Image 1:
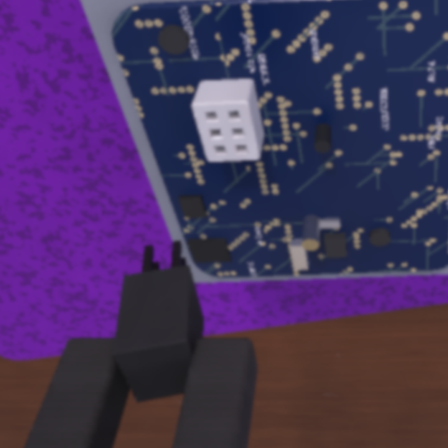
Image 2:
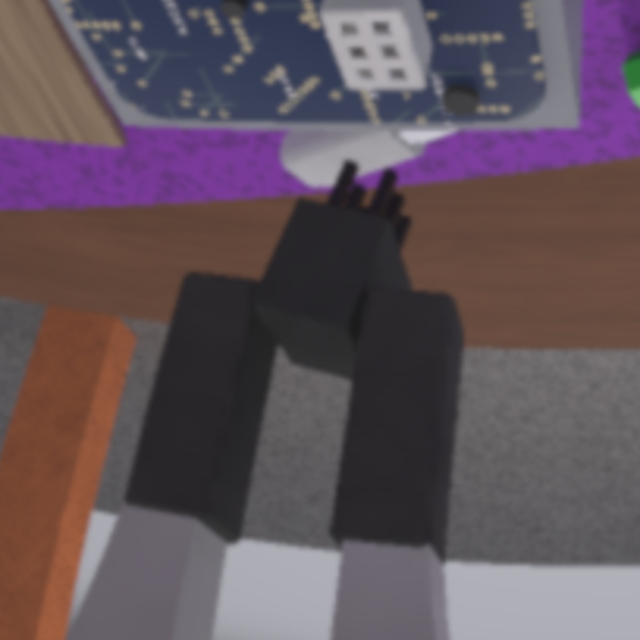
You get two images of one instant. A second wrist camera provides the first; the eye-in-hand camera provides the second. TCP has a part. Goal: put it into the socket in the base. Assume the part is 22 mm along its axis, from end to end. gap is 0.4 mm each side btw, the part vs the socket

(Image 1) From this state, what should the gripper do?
Swing the part's back end 11° left and 4° to the far side, pivoting on its tip. Turn it 3° counterclockwise, as seen from its back end. Shift the part 4.1 mm right and 9.3 mm to the near side. Then slide it straight in.
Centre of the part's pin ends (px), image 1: x=168, y=262
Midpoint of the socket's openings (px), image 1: x=226, y=133
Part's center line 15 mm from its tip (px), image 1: x=163, y=333
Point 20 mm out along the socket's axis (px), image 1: x=208, y=199
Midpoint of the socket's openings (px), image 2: x=373, y=52
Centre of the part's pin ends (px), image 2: x=379, y=191
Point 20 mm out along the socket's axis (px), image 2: x=349, y=162
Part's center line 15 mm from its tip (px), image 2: x=336, y=295
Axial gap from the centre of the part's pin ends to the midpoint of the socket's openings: 29.4 mm
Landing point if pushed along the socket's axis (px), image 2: x=412, y=19
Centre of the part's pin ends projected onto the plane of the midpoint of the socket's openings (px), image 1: x=200, y=157

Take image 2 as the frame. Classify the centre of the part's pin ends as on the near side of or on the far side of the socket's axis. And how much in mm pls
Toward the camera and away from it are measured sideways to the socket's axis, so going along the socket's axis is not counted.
Near side, 9.1 mm

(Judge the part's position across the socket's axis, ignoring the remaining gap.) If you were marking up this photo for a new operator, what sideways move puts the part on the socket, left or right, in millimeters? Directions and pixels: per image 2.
Left, 4.5 mm

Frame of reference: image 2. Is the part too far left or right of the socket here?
right
